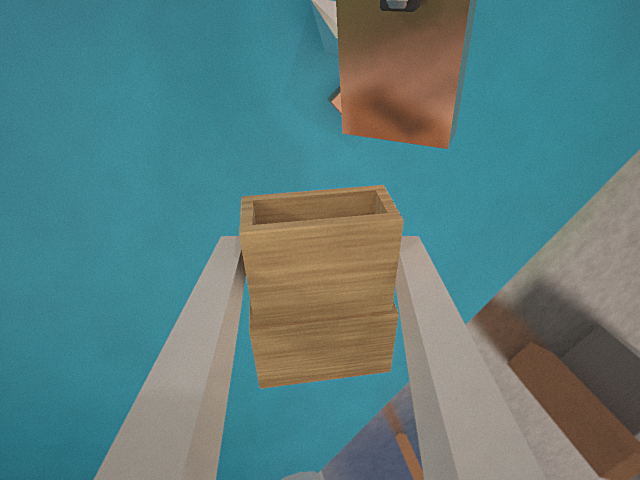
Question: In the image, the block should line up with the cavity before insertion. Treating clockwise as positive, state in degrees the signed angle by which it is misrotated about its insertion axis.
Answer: +34°
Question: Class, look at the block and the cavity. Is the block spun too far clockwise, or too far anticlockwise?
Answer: clockwise
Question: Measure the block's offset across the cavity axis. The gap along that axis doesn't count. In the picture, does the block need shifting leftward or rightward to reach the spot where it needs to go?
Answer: It needs shifting leftward.
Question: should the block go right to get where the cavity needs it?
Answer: no
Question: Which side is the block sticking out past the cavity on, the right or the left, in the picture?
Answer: right
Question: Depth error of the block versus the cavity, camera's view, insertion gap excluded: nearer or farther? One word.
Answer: farther
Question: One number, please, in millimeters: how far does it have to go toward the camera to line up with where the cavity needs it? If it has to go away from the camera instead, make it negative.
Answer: +27.7 mm
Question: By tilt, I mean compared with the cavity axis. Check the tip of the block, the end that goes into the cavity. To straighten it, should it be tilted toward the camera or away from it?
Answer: Toward the camera
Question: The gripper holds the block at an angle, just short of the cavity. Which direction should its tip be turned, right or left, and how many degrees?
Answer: Left, 3 degrees
